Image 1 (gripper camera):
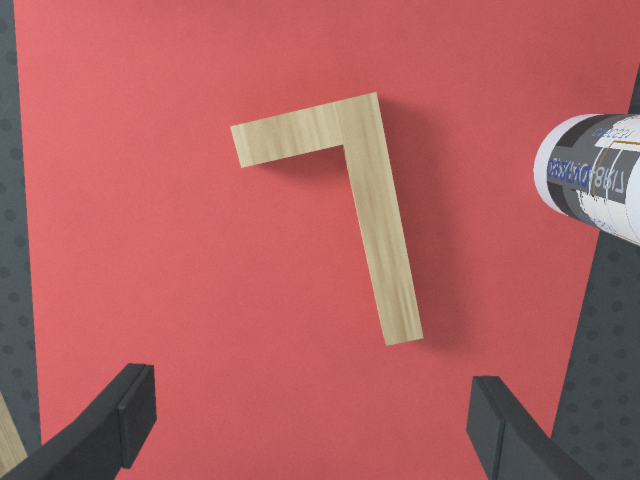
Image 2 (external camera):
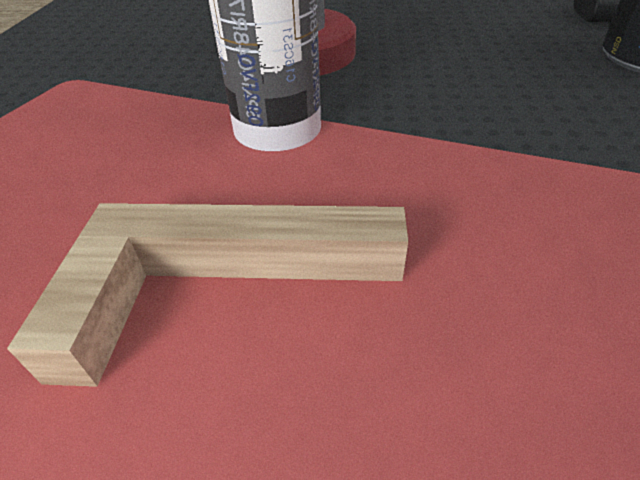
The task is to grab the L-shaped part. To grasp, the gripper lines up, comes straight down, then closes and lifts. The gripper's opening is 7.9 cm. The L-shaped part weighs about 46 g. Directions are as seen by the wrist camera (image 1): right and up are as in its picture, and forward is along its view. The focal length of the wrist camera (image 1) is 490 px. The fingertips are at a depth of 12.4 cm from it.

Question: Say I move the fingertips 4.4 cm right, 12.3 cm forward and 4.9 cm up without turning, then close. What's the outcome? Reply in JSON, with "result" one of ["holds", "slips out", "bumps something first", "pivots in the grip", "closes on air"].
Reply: {"result": "holds"}
